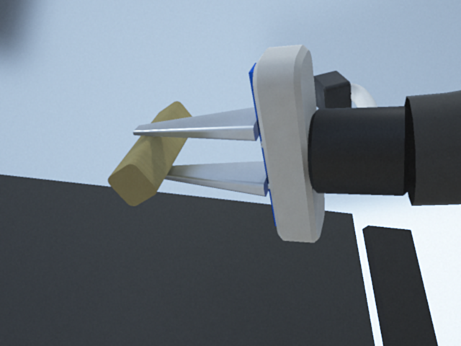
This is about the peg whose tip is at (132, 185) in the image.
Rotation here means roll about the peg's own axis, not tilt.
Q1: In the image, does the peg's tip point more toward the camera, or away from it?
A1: toward

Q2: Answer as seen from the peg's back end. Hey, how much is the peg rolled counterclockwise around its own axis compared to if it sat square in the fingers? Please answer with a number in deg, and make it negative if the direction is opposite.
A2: -27
